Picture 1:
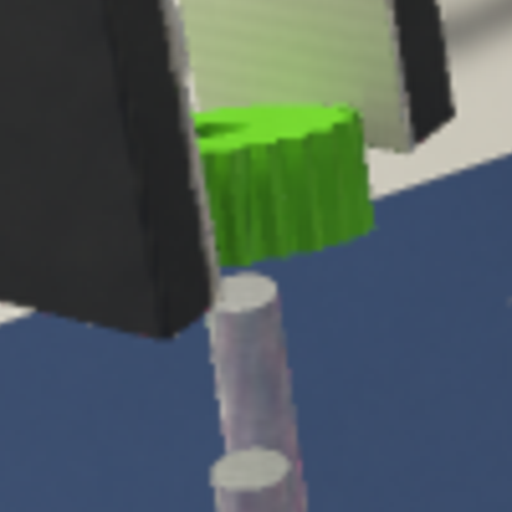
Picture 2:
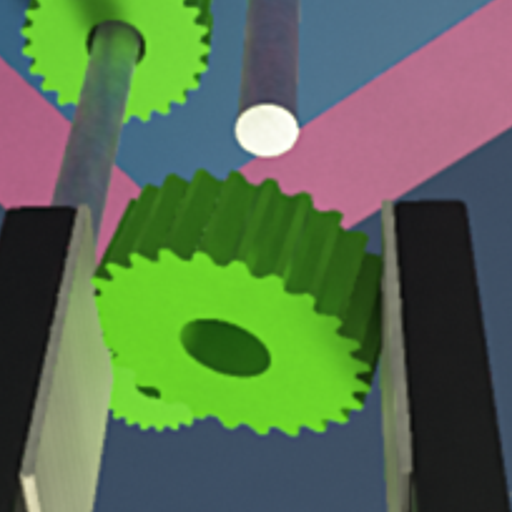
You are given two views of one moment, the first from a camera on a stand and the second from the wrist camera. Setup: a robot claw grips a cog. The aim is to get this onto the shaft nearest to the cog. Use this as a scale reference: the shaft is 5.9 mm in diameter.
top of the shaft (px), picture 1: (250, 469)
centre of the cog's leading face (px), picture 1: (212, 244)
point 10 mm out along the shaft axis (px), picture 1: (234, 356)
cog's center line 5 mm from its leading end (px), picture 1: (203, 178)
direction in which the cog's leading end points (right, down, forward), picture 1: [0.13, 0.99, 0.08]
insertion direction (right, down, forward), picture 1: [0.15, 0.90, 0.41]
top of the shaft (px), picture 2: (266, 130)
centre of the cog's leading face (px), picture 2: (256, 267)
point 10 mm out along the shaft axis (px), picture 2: (263, 192)
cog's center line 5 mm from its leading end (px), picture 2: (238, 313)
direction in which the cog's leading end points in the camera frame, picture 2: [0.27, -0.67, 0.69]
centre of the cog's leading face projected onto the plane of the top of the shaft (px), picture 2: (263, 138)
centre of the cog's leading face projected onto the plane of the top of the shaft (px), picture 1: (243, 464)
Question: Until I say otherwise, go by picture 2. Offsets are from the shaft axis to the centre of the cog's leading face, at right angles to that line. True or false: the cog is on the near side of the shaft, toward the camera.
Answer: False
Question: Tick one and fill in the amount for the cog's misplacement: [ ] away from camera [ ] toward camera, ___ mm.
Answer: Away from camera, 0.9 mm
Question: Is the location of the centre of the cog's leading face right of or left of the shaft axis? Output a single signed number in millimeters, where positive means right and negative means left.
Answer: -0.3
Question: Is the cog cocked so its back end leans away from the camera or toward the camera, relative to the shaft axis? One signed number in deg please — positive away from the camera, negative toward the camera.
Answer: 14
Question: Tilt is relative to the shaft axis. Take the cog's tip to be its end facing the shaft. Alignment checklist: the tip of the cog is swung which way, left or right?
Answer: right
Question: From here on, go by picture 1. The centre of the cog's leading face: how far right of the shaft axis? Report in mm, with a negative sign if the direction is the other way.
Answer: -0.5
